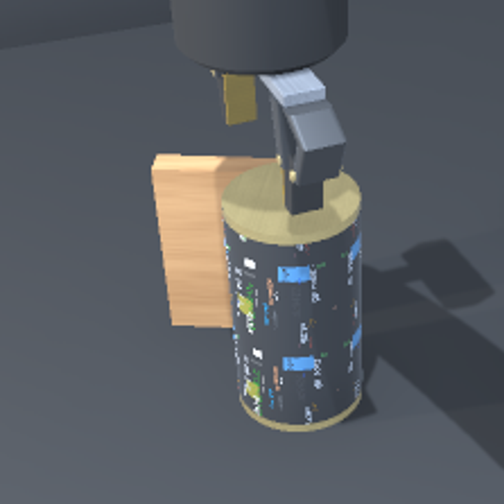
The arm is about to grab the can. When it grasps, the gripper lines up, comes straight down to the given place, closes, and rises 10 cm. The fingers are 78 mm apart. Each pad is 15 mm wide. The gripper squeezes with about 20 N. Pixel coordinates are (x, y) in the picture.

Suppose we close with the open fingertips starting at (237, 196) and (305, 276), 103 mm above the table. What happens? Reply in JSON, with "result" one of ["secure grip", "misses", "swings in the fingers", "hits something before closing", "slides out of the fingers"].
{"result": "secure grip"}
